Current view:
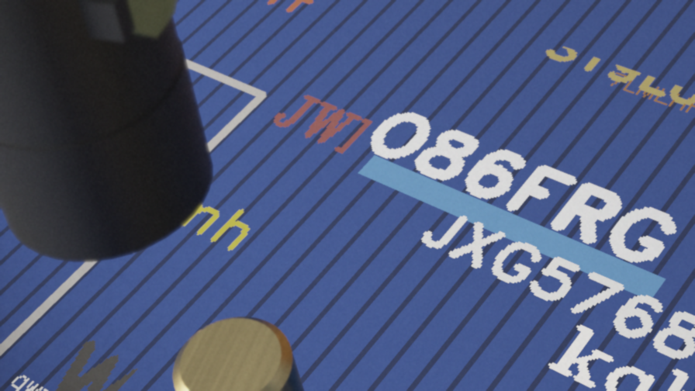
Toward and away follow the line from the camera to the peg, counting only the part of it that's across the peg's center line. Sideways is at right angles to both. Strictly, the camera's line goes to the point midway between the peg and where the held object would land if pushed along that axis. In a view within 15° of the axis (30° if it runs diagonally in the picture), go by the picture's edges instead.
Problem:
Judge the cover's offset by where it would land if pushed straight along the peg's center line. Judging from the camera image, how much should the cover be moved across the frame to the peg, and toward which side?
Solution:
9 mm toward the right
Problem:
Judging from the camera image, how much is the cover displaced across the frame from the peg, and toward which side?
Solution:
9 mm toward the left
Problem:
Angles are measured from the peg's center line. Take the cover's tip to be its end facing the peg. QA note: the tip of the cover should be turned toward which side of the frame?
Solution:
Right
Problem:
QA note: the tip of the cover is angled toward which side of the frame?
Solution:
Left
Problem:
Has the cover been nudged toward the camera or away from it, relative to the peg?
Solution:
Toward it
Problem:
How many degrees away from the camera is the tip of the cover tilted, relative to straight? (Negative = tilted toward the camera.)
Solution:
-2°
